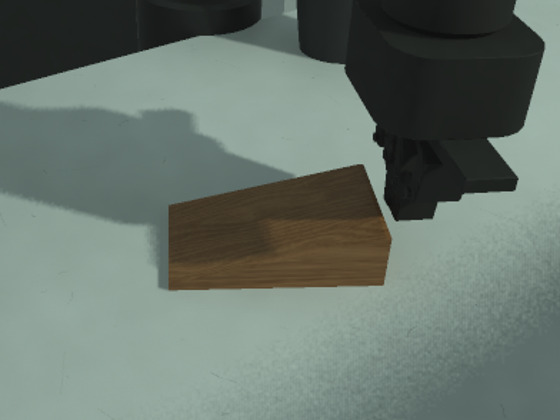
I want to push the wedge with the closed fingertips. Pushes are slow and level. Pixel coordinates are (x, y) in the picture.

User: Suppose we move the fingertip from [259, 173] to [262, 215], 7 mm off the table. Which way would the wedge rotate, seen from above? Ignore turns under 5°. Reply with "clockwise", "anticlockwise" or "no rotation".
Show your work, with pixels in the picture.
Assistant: In the picture, it goes mostly down.
The center of mass is at [297, 230].
The push's line passes left of the center of mass.
Pushing down, left of the center of mass, turns it counterclockwise.
Answer: anticlockwise
